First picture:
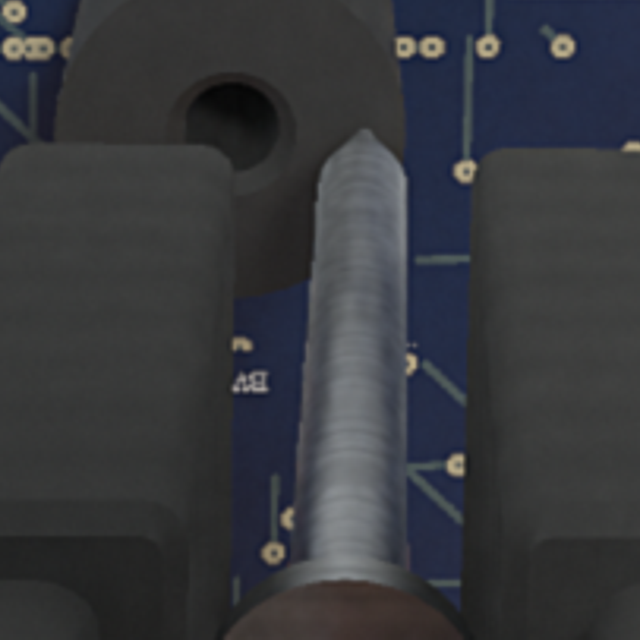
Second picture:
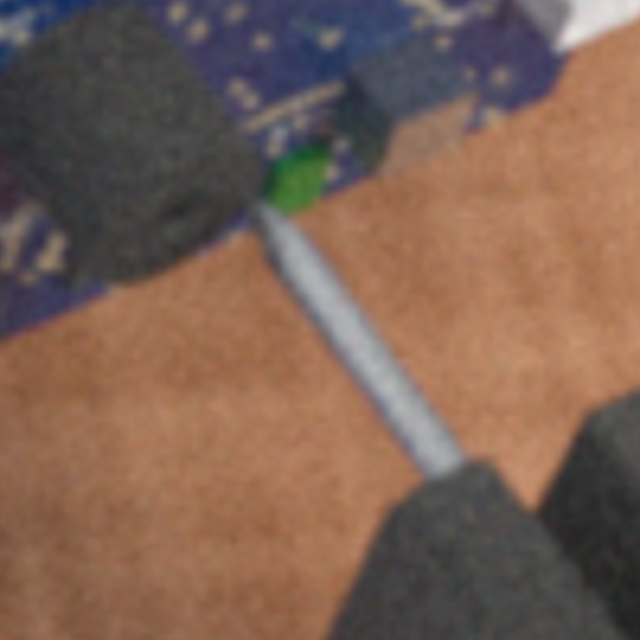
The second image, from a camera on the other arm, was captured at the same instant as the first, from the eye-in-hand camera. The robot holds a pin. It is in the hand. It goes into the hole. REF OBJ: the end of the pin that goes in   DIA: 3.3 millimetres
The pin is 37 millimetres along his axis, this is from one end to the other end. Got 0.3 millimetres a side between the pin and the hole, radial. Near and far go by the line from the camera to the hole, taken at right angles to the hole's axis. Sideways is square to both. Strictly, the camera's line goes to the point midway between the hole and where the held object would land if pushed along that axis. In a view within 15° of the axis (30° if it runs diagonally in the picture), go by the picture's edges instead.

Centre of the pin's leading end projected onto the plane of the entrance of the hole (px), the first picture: (363, 132)
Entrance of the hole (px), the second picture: (177, 218)
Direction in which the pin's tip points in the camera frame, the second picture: [-0.43, -0.71, 0.56]
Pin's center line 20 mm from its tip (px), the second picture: (414, 424)
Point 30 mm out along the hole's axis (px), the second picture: (451, 579)
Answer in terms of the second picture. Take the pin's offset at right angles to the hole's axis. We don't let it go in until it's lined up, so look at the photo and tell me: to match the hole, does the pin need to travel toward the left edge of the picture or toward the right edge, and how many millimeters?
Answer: Toward the left edge, 4.6 mm
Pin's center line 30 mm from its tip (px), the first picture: (348, 561)
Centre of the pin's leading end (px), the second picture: (244, 191)
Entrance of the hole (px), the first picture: (231, 134)
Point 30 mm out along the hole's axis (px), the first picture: (208, 587)
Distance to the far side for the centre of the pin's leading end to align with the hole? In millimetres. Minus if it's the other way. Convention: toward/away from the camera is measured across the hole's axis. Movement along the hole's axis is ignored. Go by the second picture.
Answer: -2.6
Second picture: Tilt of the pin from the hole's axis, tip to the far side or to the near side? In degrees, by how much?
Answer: Far side, 3°
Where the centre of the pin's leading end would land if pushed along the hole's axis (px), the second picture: (242, 189)
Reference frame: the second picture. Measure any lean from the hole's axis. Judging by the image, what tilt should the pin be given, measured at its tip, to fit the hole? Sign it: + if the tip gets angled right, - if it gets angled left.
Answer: -2°
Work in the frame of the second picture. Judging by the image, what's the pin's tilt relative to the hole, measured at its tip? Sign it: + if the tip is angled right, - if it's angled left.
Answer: 2°
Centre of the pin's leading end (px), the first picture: (364, 134)
